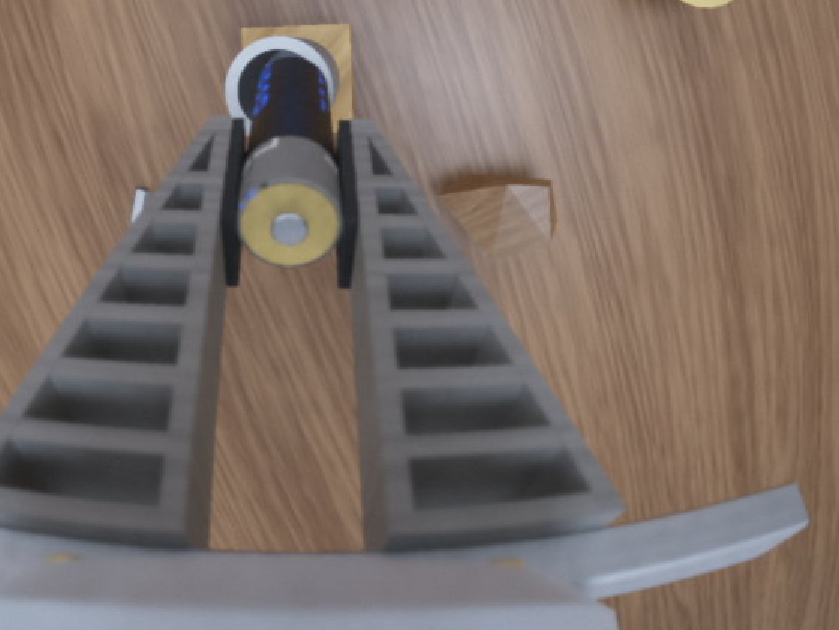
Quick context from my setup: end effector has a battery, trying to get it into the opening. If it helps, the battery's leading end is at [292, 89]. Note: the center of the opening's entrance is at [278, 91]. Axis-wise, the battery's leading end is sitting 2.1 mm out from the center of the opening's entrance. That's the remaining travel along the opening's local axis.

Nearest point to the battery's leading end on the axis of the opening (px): [277, 92]

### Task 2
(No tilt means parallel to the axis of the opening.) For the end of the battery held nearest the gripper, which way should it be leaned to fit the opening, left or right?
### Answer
left

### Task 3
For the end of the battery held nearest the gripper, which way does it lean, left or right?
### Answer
right

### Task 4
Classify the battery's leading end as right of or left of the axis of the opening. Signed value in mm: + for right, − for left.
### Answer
3

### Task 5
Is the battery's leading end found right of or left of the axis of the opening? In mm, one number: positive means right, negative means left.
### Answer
3
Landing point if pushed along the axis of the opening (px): [293, 89]

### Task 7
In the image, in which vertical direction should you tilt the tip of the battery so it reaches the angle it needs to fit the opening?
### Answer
Down

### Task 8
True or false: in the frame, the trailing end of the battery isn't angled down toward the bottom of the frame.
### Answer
False
